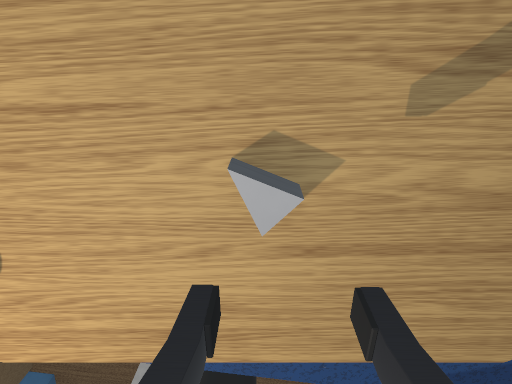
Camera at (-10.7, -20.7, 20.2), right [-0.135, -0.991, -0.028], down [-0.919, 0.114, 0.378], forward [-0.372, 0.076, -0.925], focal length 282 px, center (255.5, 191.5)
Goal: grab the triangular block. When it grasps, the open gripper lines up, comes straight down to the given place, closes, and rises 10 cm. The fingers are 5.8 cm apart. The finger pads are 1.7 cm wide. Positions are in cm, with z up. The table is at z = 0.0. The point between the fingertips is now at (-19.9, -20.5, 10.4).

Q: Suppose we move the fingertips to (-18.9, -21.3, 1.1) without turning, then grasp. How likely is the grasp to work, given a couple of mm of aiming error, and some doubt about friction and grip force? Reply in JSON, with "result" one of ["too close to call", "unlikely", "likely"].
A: {"result": "unlikely"}

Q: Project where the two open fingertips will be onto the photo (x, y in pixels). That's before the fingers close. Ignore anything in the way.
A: (246, 195) and (325, 196)

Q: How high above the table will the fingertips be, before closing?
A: 1.1 cm

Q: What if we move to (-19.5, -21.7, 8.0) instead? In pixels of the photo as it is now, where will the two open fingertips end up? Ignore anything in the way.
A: (246, 258) and (360, 259)

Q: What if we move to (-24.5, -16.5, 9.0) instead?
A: (168, 352) and (271, 354)

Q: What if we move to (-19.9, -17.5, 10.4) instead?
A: (154, 305) and (283, 307)

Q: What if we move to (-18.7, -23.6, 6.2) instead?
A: (280, 224) and (386, 225)
